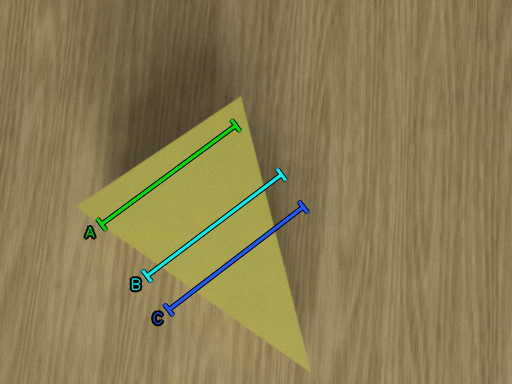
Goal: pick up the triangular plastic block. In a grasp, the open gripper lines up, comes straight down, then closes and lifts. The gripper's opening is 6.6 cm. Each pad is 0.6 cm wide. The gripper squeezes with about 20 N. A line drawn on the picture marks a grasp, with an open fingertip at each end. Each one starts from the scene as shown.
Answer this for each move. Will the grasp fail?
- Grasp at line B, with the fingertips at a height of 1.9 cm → No
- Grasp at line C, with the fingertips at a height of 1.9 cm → No
